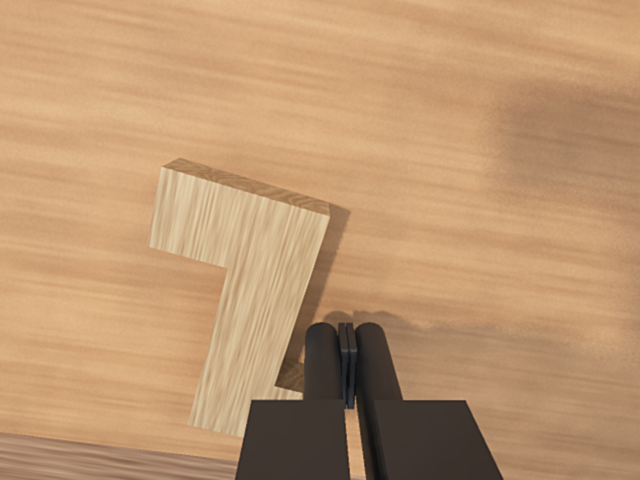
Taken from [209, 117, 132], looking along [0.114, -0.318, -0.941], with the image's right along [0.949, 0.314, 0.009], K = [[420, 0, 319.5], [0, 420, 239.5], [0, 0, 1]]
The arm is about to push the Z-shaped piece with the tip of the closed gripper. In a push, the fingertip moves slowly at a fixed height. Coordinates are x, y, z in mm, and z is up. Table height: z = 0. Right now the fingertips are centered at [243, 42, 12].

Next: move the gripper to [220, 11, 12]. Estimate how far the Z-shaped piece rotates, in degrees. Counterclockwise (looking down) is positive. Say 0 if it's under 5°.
-31

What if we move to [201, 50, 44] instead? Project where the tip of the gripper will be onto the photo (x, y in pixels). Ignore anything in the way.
[200, 353]

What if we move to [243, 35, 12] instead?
[337, 366]

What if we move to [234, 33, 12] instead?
[309, 365]

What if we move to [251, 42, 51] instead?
[383, 447]

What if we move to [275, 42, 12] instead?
[431, 374]

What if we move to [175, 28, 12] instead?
[131, 330]
